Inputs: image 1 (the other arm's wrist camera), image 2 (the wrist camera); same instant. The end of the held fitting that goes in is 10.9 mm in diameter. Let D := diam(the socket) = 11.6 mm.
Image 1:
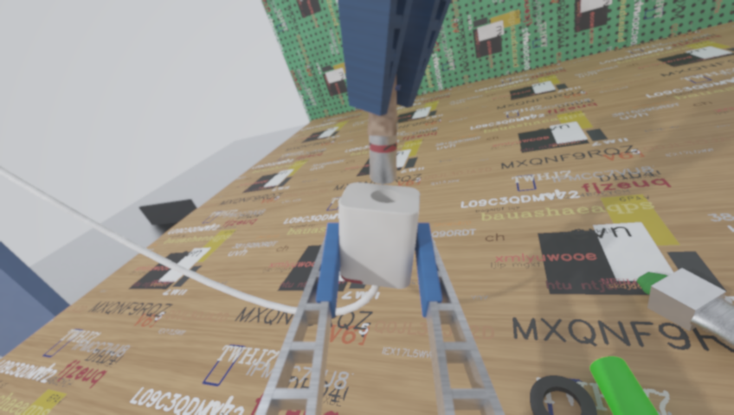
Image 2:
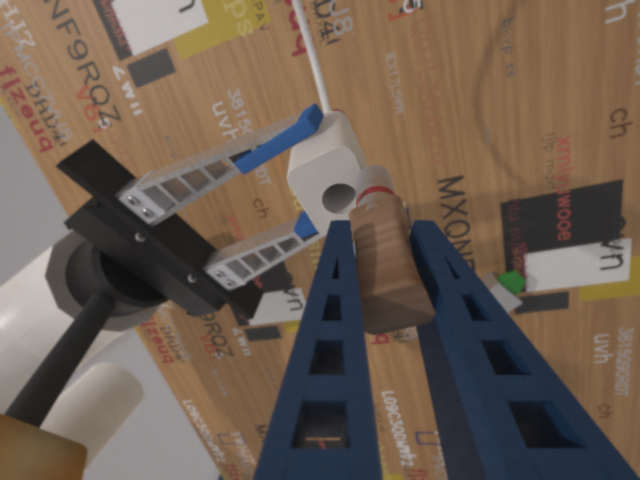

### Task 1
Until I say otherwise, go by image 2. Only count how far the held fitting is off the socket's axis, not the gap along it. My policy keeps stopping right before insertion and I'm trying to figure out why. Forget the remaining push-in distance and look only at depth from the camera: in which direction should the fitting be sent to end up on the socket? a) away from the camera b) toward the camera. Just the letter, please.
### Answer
a

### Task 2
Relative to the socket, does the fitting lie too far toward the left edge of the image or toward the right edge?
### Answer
It lies too far toward the right edge.

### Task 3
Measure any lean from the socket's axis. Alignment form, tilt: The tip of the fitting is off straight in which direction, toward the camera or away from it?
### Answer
The tip is off straight by 1.9° away from the camera.

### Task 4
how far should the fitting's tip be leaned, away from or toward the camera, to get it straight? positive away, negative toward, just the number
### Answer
-1.9°

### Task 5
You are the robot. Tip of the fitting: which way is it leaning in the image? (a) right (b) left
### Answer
a

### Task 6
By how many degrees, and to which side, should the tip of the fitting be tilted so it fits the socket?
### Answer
3.6° to the left

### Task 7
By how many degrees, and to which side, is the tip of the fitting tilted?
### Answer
3.6° to the right
